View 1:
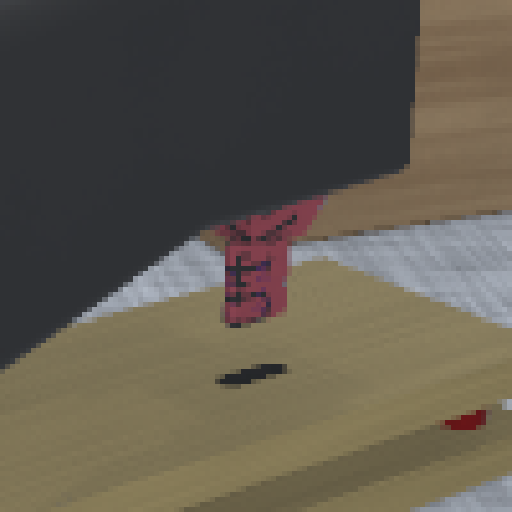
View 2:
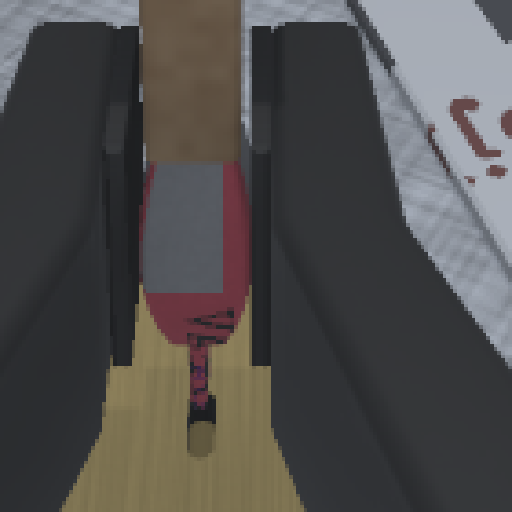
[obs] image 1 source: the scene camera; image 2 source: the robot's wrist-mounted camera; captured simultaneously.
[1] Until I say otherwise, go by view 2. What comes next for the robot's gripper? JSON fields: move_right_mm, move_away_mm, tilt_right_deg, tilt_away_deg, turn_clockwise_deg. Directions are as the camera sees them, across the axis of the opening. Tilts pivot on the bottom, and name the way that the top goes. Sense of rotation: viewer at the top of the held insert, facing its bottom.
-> {"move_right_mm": 0.0, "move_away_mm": 0.0, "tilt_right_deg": 0, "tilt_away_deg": 0, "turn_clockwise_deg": 0}
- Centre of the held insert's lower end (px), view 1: (254,318)
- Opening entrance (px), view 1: (252,374)
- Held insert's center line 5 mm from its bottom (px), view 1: (257,258)
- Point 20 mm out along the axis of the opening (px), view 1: (263,134)
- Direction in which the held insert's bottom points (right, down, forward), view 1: [-0.06, 0.86, 0.50]
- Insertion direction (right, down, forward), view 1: [-0.06, 0.86, 0.50]
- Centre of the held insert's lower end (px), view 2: (200,381)
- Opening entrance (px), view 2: (201,423)
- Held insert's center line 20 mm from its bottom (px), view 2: (197,195)
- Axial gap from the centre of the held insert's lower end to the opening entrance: 4.8 mm
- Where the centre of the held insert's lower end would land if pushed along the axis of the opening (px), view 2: (201,423)
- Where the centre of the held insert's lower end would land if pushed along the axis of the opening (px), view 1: (252,374)
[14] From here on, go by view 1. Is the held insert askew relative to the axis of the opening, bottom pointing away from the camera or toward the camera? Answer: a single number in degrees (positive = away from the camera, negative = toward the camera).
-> 0
